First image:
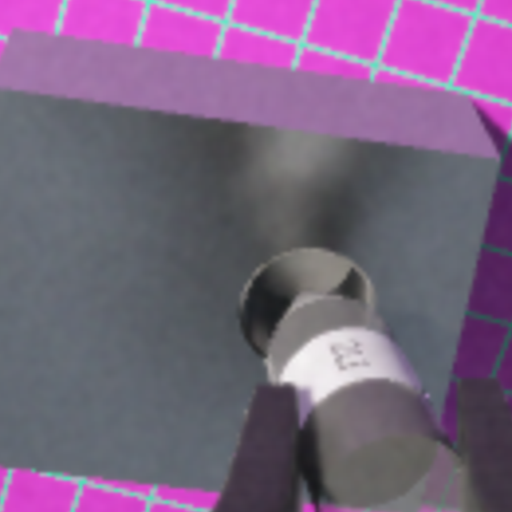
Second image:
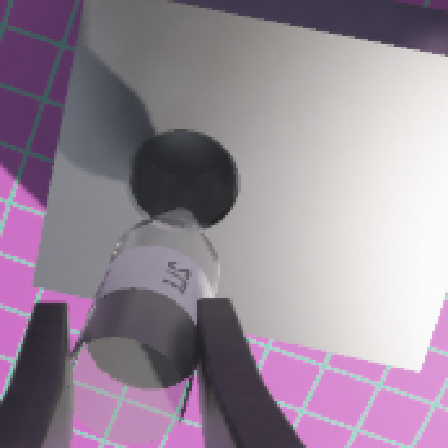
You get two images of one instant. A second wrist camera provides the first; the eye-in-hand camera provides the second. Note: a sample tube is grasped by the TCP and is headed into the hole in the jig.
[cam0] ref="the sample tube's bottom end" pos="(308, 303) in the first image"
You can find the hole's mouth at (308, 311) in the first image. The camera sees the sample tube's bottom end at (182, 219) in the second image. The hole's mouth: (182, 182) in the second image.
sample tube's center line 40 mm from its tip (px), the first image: (385, 482)
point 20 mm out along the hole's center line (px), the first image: (319, 392)
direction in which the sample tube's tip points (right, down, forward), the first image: [-0.17, -0.30, 0.94]
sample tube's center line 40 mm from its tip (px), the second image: (130, 373)
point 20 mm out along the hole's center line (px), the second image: (177, 244)
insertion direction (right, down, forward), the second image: [0.14, -0.34, 0.93]
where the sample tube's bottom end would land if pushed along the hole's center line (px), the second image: (183, 204)
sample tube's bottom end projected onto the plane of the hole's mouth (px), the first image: (305, 285)
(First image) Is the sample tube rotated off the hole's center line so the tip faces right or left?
left
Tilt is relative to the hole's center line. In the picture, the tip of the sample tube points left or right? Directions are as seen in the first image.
left
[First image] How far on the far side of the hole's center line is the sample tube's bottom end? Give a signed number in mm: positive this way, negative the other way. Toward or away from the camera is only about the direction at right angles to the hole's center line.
-4
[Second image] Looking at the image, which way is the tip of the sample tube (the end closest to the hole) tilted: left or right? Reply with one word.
right
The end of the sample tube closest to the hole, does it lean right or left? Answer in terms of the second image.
It leans right.
